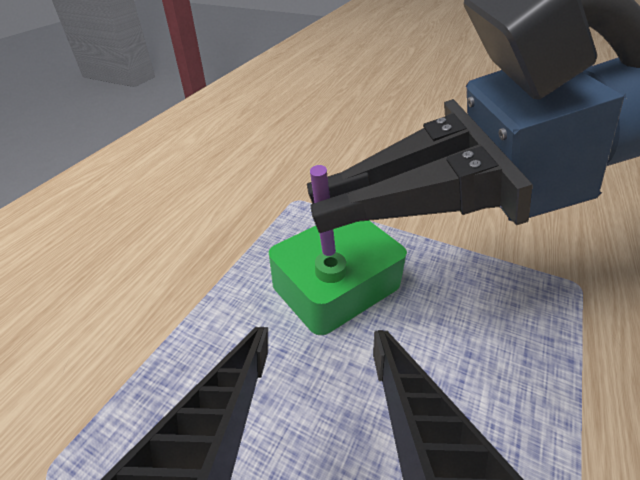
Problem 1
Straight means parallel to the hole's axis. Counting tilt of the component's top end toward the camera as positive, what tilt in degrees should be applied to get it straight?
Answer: -7.4°
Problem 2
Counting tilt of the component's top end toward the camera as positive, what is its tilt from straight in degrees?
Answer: 7.4°
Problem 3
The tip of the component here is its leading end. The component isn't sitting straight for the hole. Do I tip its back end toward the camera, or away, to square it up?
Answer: Away
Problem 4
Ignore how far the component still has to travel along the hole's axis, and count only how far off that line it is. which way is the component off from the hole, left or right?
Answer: left
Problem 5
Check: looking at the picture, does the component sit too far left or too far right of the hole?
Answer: Too far left
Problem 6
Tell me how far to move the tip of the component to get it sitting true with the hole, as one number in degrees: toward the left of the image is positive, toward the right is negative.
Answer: 5.5°
